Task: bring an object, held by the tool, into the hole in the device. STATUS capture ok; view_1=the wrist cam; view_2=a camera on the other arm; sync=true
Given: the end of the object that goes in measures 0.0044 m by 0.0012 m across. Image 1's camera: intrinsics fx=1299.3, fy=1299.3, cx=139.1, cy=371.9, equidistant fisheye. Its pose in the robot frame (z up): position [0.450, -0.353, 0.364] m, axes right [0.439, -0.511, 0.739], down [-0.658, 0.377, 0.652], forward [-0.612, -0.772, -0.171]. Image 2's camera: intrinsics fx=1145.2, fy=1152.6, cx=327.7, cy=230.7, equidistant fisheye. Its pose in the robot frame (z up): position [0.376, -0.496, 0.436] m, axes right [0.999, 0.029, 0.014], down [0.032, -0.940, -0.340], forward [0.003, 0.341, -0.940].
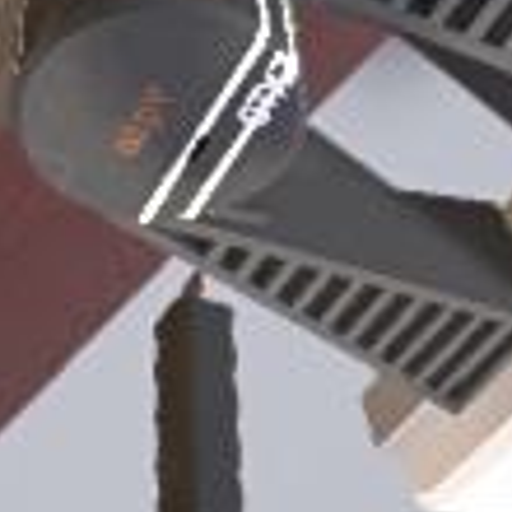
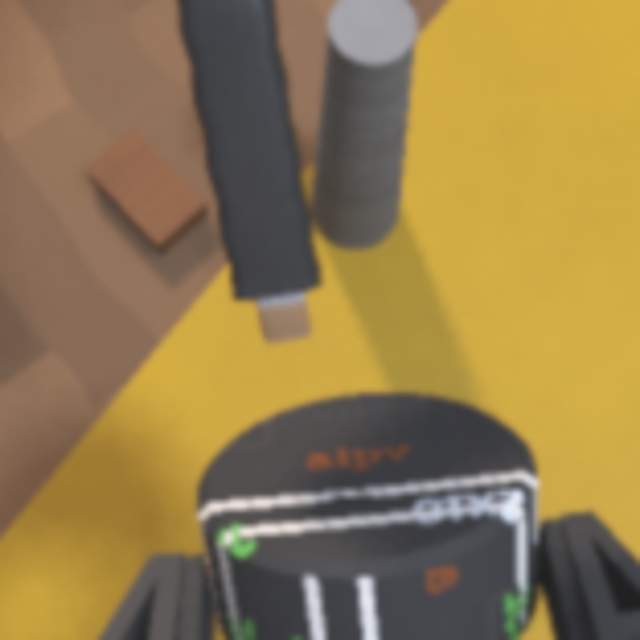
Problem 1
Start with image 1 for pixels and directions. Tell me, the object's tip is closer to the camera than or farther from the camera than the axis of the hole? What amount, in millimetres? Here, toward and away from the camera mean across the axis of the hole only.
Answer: 4 mm farther

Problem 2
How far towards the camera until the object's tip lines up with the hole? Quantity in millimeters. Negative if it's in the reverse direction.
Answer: 4

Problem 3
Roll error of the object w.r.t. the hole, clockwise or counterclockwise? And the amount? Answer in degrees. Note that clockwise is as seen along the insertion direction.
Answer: Hard to tell from this view: probably between 25° clockwise and 5° counterclockwise. I'd look again from closer, or from another side.

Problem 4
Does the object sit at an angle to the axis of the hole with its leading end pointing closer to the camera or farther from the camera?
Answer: Closer

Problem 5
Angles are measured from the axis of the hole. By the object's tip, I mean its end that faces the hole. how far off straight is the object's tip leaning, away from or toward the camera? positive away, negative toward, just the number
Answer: -3°

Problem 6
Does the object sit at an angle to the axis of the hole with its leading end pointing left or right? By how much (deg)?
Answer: 1° right

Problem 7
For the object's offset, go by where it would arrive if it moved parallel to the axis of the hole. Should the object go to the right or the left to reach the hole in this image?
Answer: The right

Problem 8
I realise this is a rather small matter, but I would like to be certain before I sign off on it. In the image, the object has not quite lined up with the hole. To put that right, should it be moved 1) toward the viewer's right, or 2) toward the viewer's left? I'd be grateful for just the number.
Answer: 1
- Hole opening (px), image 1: (198, 148)
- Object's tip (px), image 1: (192, 280)
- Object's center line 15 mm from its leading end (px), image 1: (196, 393)
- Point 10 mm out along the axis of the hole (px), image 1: (202, 207)
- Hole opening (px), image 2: (349, 498)
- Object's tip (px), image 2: (288, 338)
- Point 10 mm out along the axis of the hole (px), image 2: (340, 407)
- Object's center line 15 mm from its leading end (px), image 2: (258, 178)
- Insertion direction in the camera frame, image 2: [0.10, 0.94, 0.33]
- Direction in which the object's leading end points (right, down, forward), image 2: [0.16, 0.93, 0.34]
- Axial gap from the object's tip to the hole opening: 18 mm
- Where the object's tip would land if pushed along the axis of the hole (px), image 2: (309, 504)
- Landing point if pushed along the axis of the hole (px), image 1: (186, 171)

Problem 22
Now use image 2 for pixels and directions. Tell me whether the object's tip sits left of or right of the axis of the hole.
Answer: Left

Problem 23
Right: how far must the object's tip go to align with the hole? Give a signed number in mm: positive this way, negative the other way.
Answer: 4
